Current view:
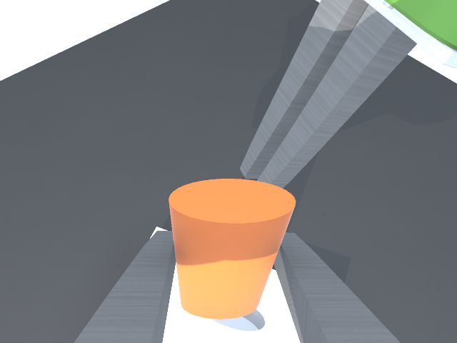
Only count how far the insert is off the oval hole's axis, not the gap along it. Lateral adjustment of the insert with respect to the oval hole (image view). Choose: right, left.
Right
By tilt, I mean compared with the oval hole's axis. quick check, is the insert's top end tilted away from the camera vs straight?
no
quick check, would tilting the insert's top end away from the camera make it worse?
no
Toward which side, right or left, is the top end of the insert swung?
right
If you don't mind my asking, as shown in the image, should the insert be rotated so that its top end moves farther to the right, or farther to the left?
Its top end should move 2° farther to the left.
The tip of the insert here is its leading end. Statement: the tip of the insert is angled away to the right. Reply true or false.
false
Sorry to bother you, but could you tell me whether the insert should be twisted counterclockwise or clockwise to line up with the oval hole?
Clockwise
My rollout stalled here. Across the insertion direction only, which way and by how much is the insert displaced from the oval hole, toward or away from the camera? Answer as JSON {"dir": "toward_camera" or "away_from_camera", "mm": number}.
{"dir": "toward_camera", "mm": 3}
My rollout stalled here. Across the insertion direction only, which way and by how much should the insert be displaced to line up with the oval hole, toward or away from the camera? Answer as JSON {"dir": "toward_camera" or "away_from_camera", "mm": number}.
{"dir": "away_from_camera", "mm": 3}
